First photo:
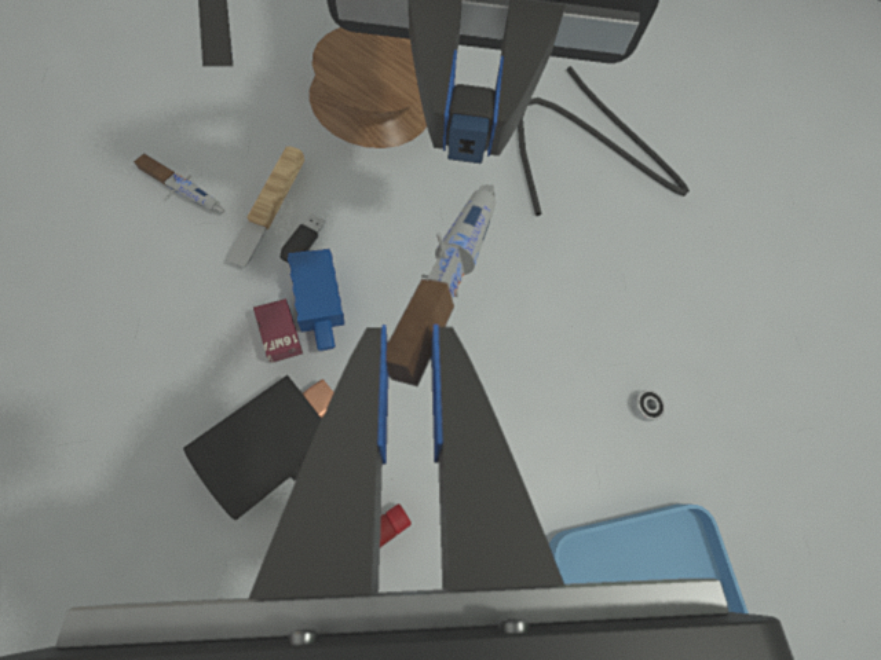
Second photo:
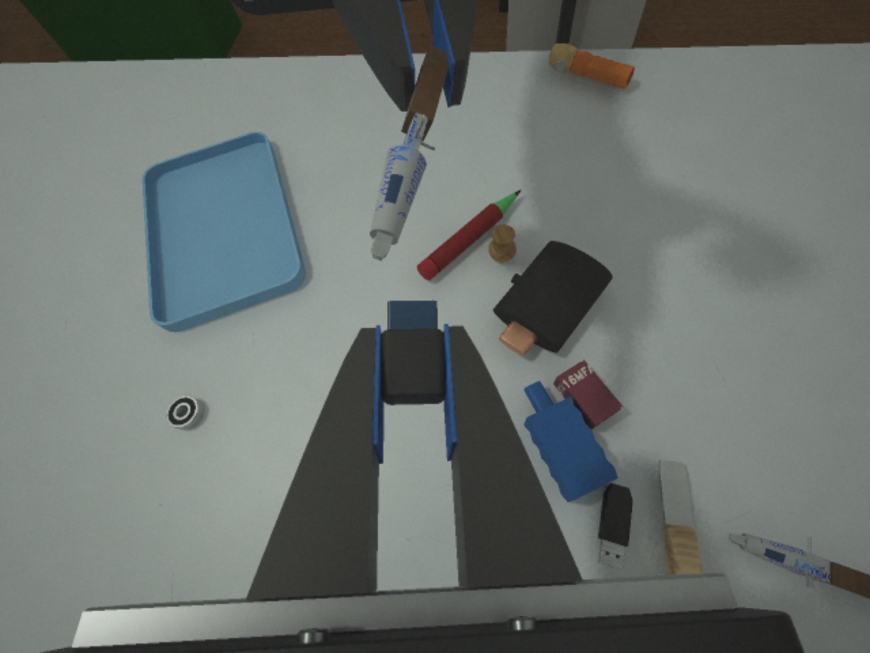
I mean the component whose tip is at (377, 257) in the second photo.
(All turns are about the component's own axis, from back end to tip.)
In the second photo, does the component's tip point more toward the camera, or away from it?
toward
